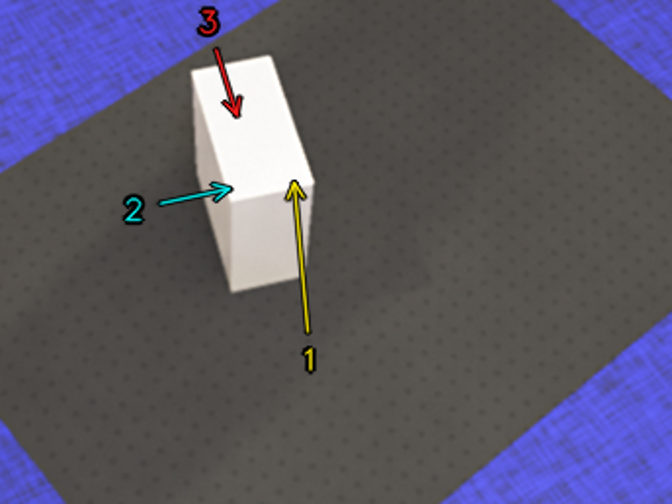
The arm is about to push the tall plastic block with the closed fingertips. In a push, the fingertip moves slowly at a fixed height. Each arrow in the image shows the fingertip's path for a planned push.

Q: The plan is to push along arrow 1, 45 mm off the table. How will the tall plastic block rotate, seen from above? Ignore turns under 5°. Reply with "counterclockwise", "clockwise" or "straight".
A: counterclockwise
